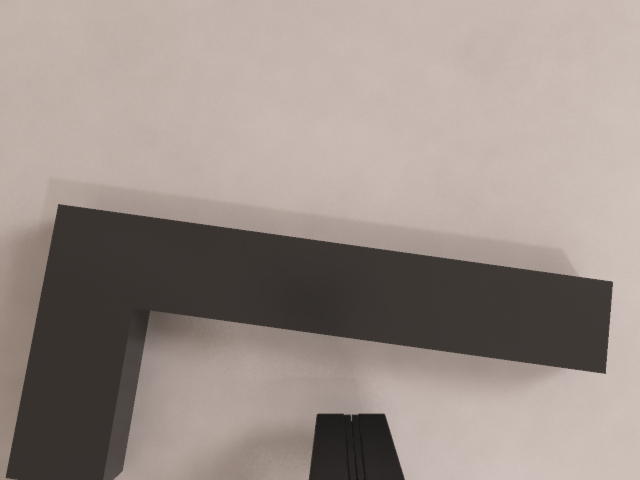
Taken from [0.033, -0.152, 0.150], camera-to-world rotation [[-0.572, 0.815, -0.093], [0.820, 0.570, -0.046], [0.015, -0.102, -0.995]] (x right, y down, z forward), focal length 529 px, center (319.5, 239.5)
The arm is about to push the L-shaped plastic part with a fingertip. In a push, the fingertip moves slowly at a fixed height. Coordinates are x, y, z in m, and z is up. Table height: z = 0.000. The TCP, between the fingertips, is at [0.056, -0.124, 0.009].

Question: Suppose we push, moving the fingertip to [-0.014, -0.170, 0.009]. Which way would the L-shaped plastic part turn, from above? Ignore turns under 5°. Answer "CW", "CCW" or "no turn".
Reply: CCW

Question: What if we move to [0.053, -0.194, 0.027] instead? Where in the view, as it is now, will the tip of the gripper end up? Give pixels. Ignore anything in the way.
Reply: [113, 262]

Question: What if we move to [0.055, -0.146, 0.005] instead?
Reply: [281, 374]
